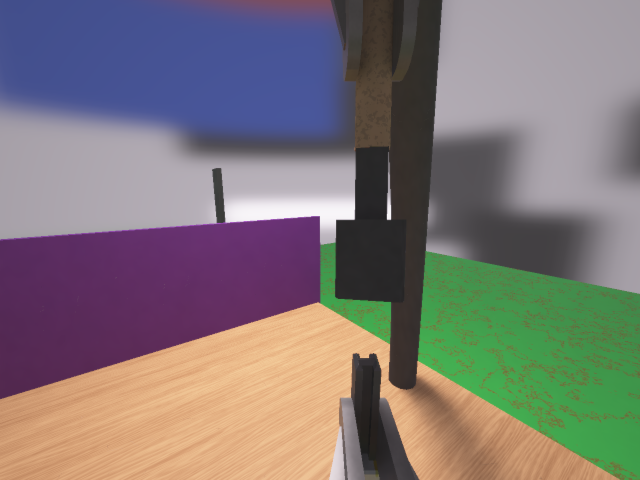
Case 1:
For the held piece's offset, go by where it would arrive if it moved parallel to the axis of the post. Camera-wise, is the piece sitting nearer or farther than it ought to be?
farther

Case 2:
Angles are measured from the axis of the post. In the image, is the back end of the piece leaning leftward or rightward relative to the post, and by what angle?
Leftward, 2°

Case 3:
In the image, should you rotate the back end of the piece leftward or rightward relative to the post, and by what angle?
Rightward, 2°

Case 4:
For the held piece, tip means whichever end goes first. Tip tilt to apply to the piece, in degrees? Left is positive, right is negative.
+2°

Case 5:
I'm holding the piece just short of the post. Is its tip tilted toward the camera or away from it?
Toward the camera.

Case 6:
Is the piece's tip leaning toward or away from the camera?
It's leaning toward the camera.

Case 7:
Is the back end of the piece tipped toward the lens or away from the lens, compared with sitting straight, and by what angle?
Away from the lens, 10°
